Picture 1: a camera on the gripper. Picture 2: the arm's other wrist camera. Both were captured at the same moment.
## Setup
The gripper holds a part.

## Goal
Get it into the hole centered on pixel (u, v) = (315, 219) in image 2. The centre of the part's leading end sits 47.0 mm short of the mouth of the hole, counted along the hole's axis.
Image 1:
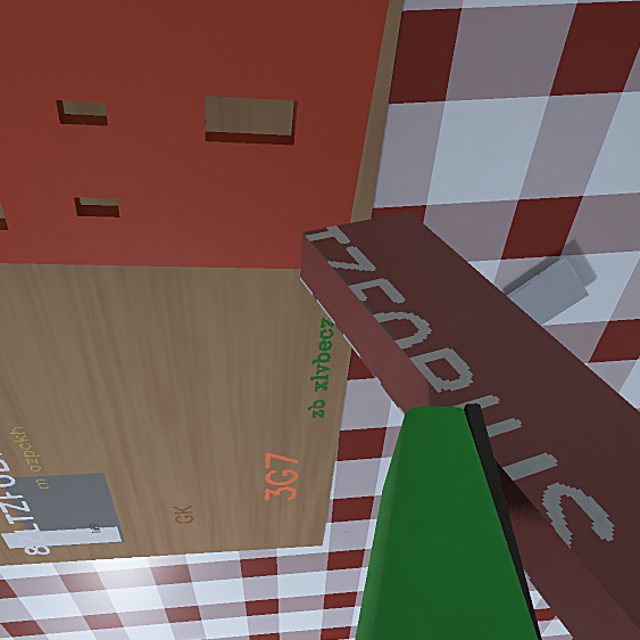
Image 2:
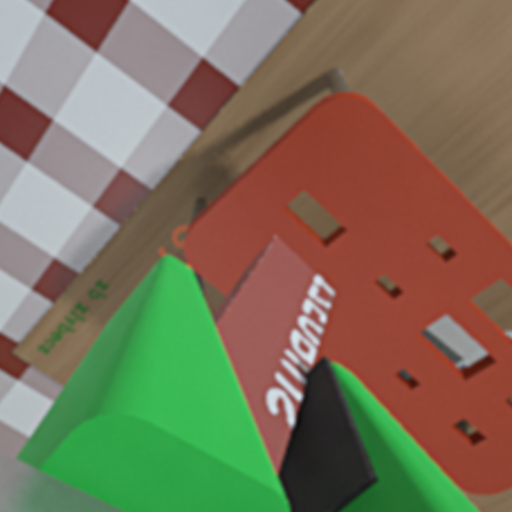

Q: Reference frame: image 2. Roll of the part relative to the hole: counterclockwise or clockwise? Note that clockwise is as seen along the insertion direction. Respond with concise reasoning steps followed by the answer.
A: Across its tip, its midline runs from (268, 248) to (319, 297)
Matched to the hole, that would run from (270, 247) to (317, 298)
So it's rolled about 4° counterclockwise
Final answer: Counterclockwise
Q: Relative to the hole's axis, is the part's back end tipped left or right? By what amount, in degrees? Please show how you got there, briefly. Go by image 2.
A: Tip at (294, 273)
50 mm back along its center line: (242, 375)
If it were straight, that would be at (307, 431)
The difference has a component of 55.6 px left
At about 6.15 px/mm, that's 55.6 / 6.15 = 9.0 mm
Its back end leans asin(9.0 / 50) = 10° that way, so its tip points right
Final answer: Left, 10 deg
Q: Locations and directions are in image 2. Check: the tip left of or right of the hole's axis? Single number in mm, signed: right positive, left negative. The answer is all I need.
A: -7.0
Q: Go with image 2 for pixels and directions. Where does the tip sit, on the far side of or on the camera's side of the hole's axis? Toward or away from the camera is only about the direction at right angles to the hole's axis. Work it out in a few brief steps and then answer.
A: Image 2: tip at (294, 273), hole at (315, 219)
Image 1: tip at (351, 242), hole at (250, 121)
Let g be the gap along the axis, d the offset away from image 2's camera, and s the offset to the right in image 2
s ≈ -7.0 mm
In image 2 it looks 11.3 mm out along the axis: 0.46 g + 0.89 d + 0.03 s = 11.3
In image 1 it looks 18.8 mm out along the axis: 0.32 g - 0.7 d + 0.63 s = 18.8
Solving: g = 47.3 mm, d = -11.5 mm
Final answer: Camera's side
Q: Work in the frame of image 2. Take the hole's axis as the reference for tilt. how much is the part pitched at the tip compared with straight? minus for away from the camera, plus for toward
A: -13°
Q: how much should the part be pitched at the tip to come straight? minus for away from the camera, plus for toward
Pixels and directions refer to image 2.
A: +13°
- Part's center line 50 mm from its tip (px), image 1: (573, 478)
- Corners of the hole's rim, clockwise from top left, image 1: (204, 95), (297, 100), (293, 145), (205, 141)
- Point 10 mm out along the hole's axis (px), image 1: (253, 140)
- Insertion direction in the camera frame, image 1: [-0.09, -0.73, 0.68]
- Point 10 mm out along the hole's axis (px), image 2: (317, 235)
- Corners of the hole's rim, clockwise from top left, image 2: (282, 209), (304, 190), (347, 230), (325, 248)
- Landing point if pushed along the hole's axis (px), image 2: (286, 189)
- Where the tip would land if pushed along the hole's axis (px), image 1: (313, 129)
